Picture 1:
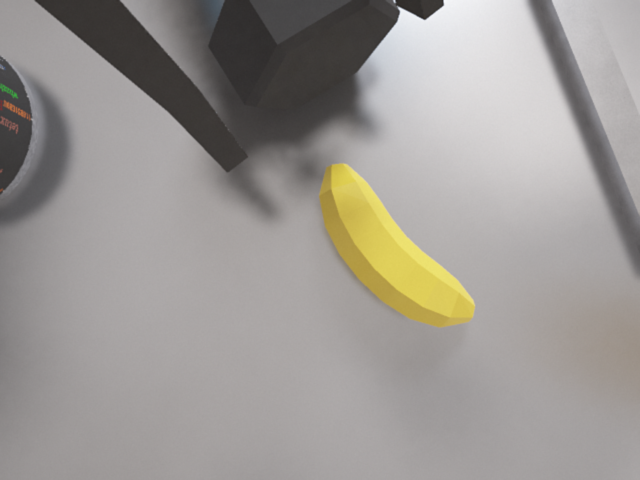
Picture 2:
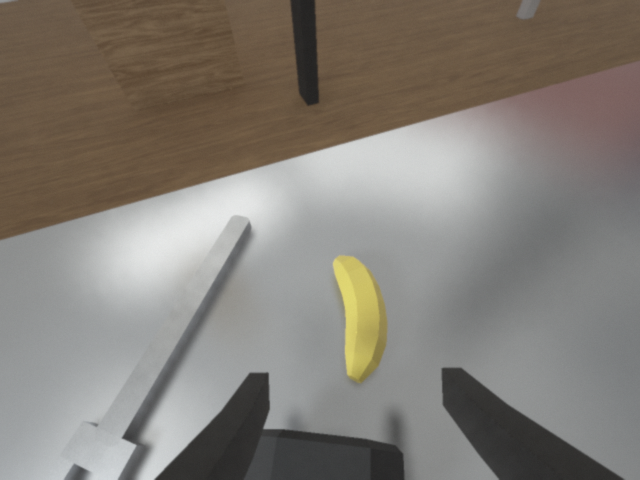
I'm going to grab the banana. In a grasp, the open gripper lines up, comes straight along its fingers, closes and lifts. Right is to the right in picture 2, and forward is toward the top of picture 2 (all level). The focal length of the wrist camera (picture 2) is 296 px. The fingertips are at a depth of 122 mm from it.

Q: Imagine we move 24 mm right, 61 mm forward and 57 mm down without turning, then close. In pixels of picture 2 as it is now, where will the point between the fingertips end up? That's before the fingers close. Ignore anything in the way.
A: [379, 305]

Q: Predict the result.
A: It's held firmly, and lifts cleanly.

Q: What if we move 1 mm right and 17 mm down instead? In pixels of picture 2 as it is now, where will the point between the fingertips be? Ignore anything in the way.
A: [354, 395]

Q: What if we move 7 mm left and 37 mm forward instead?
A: [336, 305]

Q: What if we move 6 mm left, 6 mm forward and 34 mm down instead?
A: [338, 387]

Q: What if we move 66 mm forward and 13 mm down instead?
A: [345, 266]

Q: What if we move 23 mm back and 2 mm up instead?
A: [360, 458]

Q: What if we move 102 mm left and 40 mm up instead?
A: [35, 368]

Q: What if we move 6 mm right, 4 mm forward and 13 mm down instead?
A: [366, 383]

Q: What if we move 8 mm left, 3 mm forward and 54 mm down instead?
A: [335, 400]
